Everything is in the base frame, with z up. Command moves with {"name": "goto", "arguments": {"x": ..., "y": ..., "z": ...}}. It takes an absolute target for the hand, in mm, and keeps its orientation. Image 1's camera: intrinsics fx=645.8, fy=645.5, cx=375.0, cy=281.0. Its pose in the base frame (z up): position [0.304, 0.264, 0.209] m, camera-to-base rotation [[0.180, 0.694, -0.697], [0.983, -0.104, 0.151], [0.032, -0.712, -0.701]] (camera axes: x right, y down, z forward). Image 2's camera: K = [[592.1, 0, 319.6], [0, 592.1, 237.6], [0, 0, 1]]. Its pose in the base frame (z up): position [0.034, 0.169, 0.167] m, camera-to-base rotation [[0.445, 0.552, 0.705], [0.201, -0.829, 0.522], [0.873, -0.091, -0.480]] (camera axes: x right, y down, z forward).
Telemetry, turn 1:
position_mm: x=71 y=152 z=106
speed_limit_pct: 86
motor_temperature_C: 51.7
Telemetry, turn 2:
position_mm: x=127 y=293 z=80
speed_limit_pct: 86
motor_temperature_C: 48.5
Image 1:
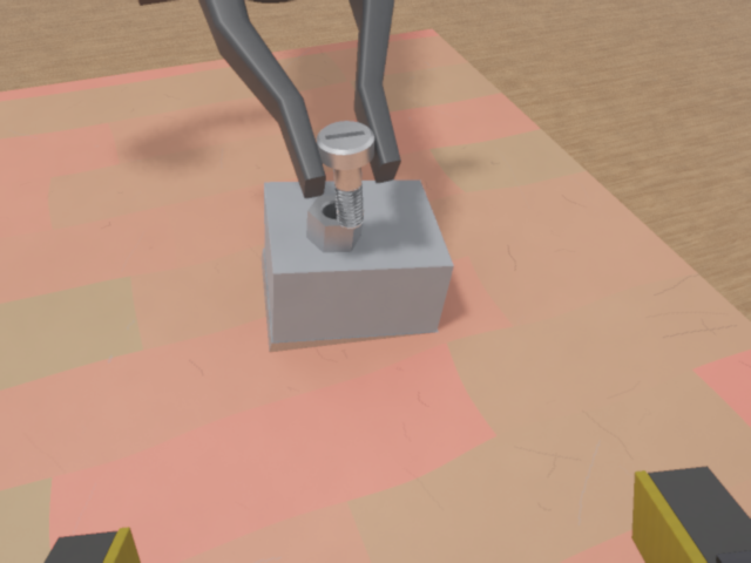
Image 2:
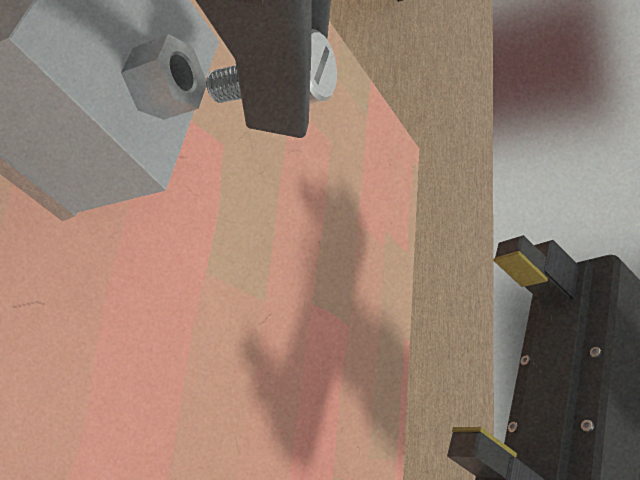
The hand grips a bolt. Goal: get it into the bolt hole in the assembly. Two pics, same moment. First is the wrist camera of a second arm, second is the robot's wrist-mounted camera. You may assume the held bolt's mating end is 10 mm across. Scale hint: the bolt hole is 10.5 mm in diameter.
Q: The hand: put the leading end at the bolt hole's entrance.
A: {"name": "goto", "arguments": {"x": 117, "y": 289, "z": 77}}
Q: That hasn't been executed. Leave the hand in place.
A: {"name": "goto", "arguments": {"x": 127, "y": 293, "z": 80}}
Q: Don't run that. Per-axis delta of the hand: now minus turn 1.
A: x=56 y=141 z=-26
